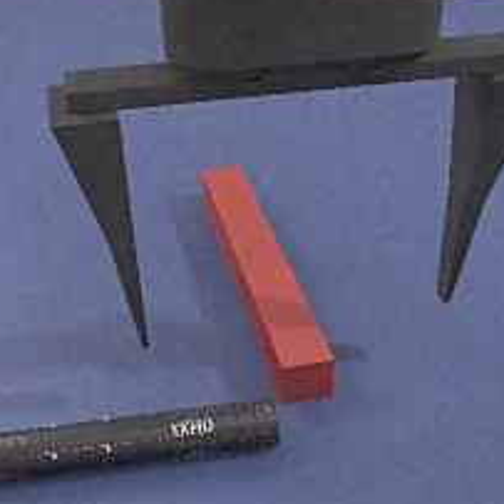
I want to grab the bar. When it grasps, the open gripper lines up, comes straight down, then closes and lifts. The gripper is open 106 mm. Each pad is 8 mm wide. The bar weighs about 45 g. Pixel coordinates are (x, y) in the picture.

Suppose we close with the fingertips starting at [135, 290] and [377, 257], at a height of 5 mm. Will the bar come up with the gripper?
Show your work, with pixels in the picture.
Way in: clear.
The fingers overlap it by 12 mm from their tips.
Width at the pads: 18 mm
Once gripped, the pads press on it head-on.
Weight: about 45 g
Center of mass: [257, 267], 1 mm horizontally from the middle of where it's gripped
The pads can hold that.
Answer: Yes.
